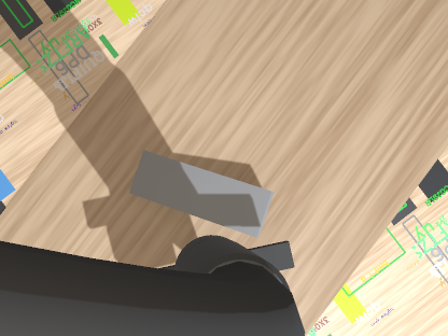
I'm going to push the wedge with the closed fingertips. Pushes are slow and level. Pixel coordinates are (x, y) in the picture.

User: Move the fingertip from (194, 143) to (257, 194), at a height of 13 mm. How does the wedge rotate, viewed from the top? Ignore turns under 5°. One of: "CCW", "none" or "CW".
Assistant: CW

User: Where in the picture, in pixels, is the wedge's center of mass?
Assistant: (215, 198)
